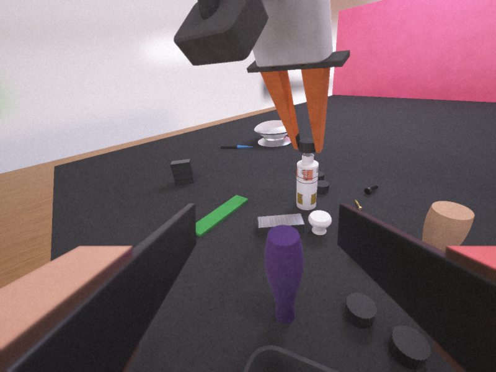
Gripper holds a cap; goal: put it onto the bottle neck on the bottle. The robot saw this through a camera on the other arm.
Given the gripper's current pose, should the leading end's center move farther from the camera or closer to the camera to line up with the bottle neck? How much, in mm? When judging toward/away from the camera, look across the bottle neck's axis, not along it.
Hard to tell from this view: somewhere between 7.0 mm closer and 10.0 mm farther. A closer look or another angle would help.
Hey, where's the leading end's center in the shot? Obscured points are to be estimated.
[307, 150]
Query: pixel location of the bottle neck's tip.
[307, 154]
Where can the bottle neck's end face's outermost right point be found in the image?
[313, 154]
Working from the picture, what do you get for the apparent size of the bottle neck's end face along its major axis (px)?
12
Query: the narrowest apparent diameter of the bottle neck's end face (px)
4
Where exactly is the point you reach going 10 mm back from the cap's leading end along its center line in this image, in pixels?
[308, 143]
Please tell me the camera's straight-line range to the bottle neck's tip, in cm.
33.2 cm
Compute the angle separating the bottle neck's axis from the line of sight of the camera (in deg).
69
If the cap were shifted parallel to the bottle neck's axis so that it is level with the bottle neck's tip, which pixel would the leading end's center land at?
[307, 154]
